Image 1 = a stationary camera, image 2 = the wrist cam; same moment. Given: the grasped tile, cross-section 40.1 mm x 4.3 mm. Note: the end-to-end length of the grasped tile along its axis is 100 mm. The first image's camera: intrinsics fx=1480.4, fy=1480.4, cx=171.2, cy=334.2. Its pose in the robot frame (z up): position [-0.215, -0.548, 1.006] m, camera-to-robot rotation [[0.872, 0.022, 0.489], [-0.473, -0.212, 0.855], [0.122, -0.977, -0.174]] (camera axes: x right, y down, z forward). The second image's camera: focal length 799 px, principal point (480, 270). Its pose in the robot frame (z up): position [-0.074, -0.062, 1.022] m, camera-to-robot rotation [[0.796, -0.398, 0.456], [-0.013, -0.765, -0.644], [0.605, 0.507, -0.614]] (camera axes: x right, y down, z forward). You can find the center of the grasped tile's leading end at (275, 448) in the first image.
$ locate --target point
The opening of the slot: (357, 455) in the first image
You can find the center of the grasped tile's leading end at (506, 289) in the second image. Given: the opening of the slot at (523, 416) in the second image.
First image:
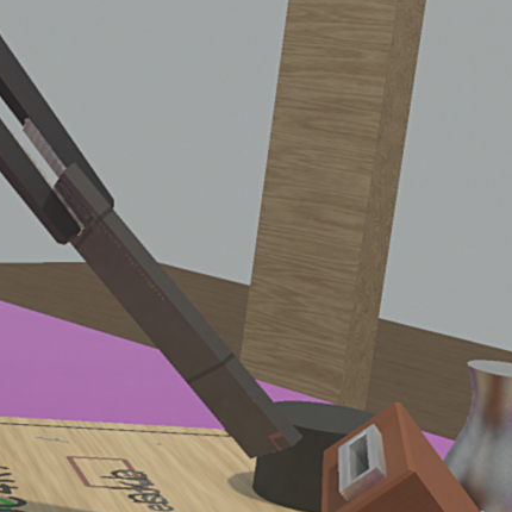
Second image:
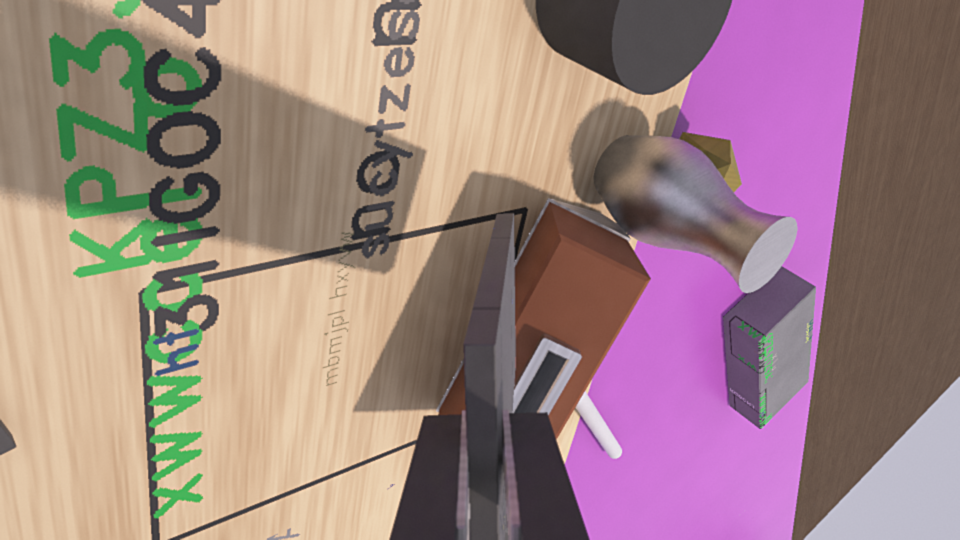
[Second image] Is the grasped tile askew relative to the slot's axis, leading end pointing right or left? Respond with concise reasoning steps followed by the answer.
Leading end at (506, 289)
50 mm back along its center line: (498, 356)
If it were straight, that would be at (509, 368)
The difference has a component of 10.5 px left
At about 5.02 px/mm, that's 10.5 / 5.02 = 2.1 mm
Its tail end leans asin(2.1 / 50) = 2° that way, so its leading end points right
So: Right
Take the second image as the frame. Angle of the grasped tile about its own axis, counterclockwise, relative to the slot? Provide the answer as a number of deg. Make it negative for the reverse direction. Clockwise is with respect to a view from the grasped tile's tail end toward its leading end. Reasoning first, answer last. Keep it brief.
Across its leading end, its midline runs from (498, 289) to (514, 289)
Matched to the slot, that would run from (499, 286) to (513, 293)
So it's rolled about 28° counterclockwise
So: +28
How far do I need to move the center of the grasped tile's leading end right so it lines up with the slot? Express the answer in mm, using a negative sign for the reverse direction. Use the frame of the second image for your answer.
+2.6
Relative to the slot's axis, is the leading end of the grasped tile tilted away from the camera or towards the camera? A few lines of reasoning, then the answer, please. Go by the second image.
If it were straight, the grasped tile would be seen about 18° from end-on
It's seen about 16° from end-on
Its tail end leans 18 - 16 = 2° towards the camera, so its leading end points away from the camera
So: Away
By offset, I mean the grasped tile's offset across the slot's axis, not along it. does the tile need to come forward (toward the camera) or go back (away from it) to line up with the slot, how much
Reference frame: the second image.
back, 40.9 mm
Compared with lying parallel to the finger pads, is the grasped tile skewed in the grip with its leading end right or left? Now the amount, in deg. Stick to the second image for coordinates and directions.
4 degrees right
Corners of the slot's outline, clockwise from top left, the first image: (348, 443), (364, 432), (368, 469), (349, 482)
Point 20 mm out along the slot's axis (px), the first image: (313, 396)
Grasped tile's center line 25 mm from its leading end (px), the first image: (221, 383)
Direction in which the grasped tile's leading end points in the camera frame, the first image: [0.64, 0.77, 0.03]
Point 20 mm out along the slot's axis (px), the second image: (525, 452)
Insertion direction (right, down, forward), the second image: [0.02, -0.29, 0.96]
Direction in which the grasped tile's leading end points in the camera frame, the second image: [0.07, -0.24, 0.97]
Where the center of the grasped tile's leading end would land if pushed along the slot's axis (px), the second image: (506, 280)
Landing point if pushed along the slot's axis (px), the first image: (292, 471)
